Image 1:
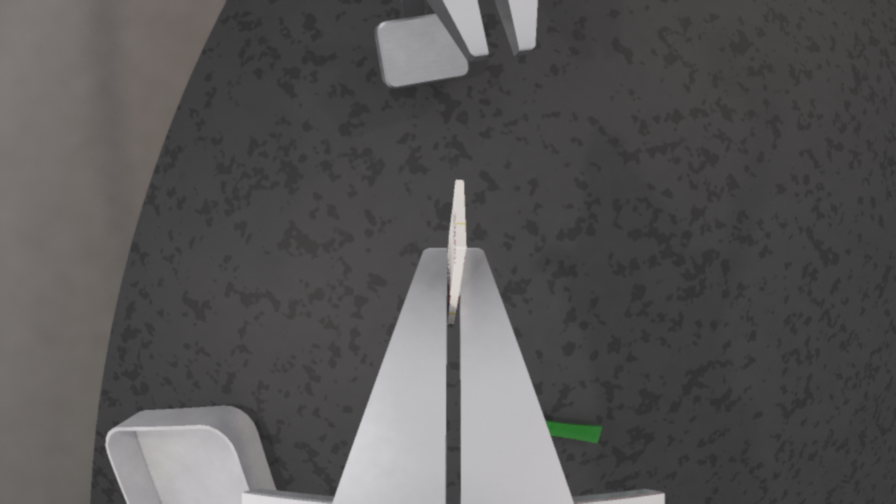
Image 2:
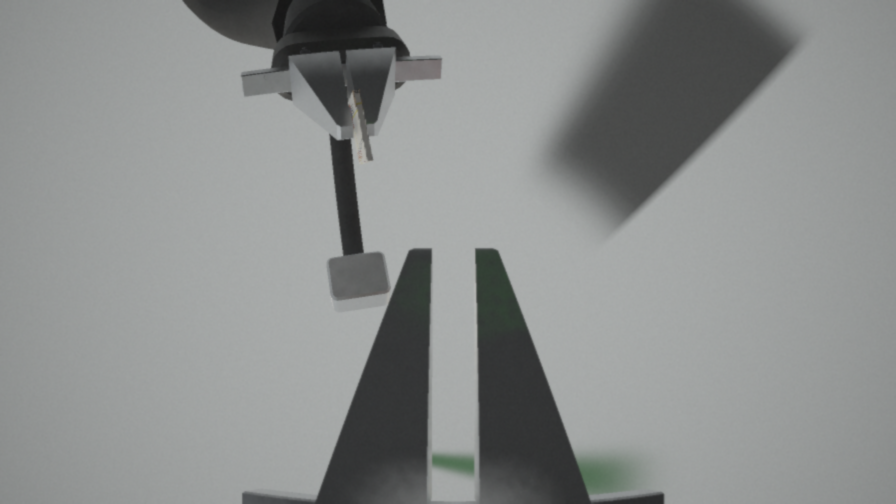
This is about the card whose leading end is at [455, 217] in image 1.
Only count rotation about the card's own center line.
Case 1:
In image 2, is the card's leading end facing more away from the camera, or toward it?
Toward
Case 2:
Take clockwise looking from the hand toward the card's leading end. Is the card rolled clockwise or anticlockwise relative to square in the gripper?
Clockwise
